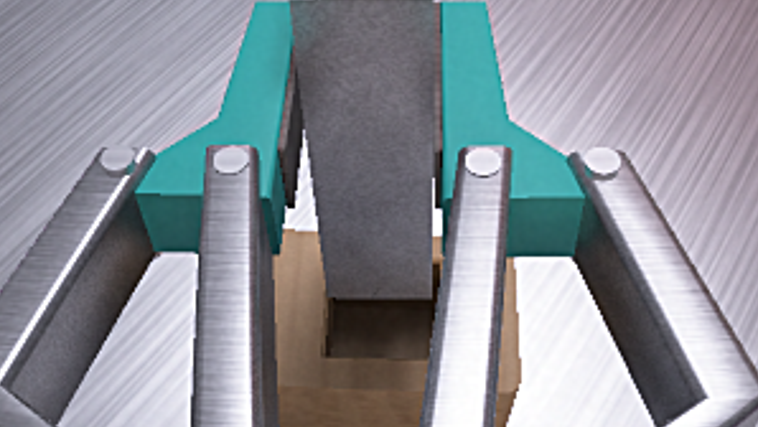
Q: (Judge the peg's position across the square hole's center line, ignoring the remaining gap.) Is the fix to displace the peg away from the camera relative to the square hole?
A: No
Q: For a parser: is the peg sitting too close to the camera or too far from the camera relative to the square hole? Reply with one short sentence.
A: It is too far from the camera.
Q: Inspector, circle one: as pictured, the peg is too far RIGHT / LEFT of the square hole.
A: Left
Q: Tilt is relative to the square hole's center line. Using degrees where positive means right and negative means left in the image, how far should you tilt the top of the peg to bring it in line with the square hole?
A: 3.1°
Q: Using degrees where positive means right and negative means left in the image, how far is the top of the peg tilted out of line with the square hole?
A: -3.1°
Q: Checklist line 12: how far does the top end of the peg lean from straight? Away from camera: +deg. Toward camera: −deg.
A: 4.1°
